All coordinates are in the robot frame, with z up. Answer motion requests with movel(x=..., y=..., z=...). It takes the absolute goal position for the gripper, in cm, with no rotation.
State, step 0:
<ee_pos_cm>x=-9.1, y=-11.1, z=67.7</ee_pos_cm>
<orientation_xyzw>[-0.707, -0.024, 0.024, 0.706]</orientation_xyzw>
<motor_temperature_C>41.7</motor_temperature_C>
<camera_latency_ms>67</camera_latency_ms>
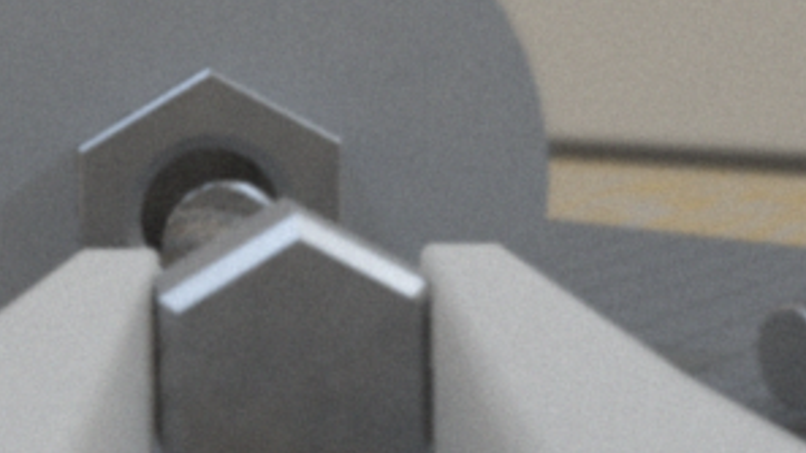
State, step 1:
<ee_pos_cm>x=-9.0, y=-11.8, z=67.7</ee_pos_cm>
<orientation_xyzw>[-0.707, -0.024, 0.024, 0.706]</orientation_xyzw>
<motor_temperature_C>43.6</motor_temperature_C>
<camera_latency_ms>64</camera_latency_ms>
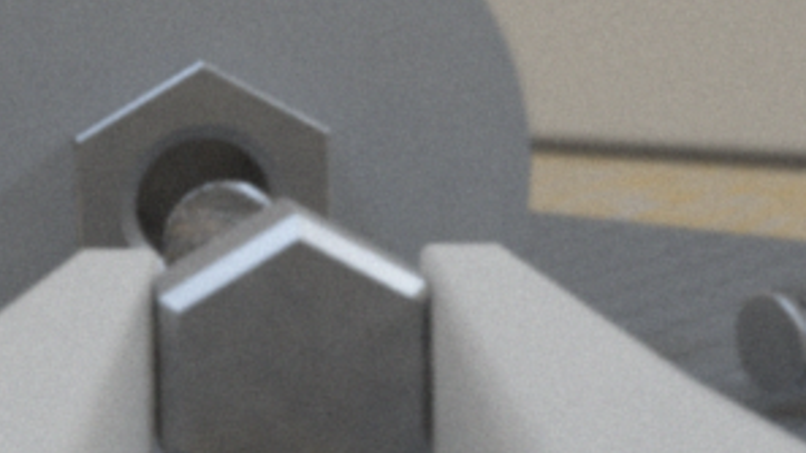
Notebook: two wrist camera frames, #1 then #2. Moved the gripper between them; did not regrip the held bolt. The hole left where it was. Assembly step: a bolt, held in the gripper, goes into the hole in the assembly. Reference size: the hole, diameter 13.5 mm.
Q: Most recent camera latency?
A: 64 ms
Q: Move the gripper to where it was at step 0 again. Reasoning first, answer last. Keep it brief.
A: Now at x=-9.0, y=-11.8, z=67.7
Move by x=-0.1, y=0.7, z=0.0
x: -9.0 - 0.1 = -9.1
y: -11.8 + 0.7 = -11.1
z: 67.7 + 0.0 = 67.7
Answer: movel(x=-9.1, y=-11.1, z=67.7)
